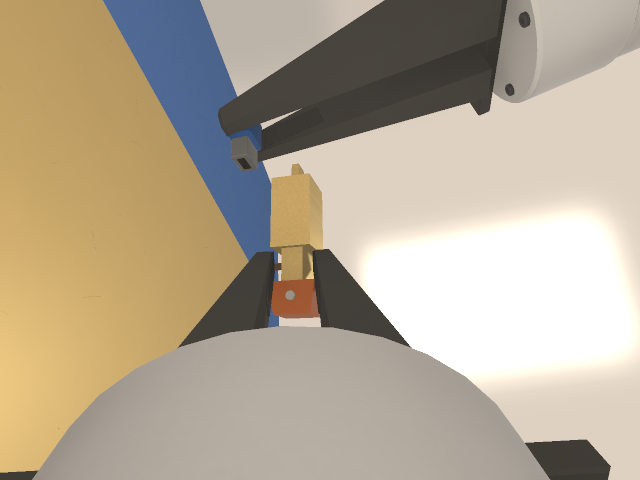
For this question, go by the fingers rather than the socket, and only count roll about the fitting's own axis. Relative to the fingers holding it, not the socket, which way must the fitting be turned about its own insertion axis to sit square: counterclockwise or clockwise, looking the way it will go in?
Clockwise
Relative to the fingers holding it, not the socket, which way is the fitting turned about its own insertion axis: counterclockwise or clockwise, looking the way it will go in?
Counterclockwise
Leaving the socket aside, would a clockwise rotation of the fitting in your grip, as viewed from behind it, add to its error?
No
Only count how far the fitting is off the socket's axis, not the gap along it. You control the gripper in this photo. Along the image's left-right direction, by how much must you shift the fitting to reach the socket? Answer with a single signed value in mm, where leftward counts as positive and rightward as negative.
+22.0 mm
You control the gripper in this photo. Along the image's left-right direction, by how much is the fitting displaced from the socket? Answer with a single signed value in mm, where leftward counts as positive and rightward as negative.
-22.0 mm
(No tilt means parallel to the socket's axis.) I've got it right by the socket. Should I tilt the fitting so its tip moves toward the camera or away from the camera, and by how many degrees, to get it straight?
Tip away from the camera, 8.0°
